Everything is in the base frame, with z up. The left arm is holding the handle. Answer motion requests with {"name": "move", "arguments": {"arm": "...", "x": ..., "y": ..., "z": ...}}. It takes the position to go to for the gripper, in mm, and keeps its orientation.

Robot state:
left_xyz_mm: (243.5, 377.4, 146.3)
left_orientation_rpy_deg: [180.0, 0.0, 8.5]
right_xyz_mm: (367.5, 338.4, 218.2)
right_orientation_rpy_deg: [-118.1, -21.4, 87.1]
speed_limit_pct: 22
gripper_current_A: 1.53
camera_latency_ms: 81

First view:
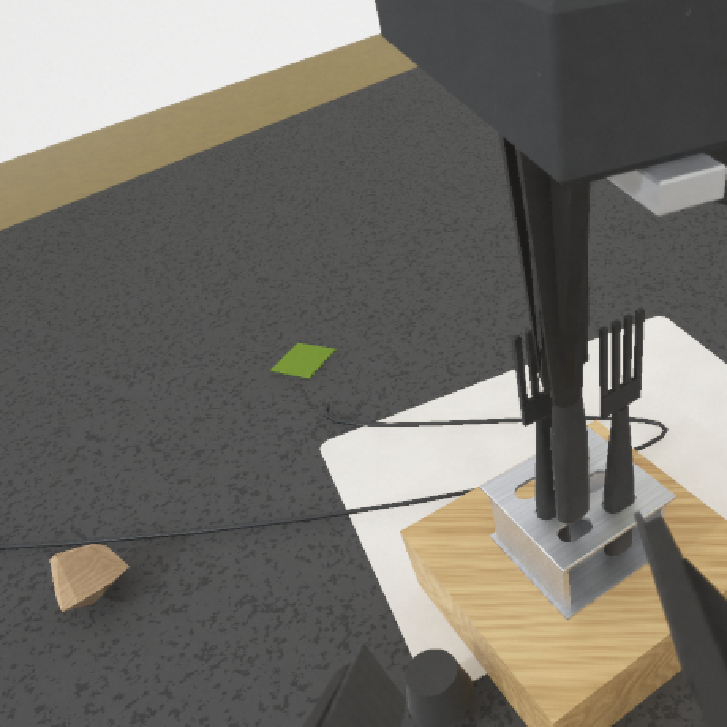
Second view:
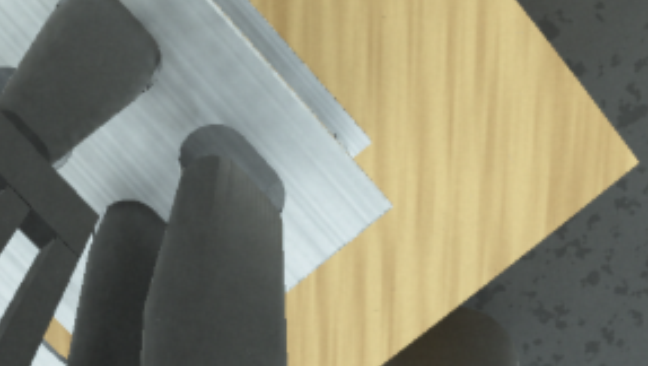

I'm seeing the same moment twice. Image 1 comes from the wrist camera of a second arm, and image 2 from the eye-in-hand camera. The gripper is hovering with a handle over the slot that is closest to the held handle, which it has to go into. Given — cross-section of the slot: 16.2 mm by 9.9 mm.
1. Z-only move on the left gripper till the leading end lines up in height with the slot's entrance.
{"name": "move", "arguments": {"arm": "left", "x": 243.5, "y": 377.4, "z": 138.7}}
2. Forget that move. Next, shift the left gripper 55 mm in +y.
{"name": "move", "arguments": {"arm": "left", "x": 243.5, "y": 432.4, "z": 146.3}}
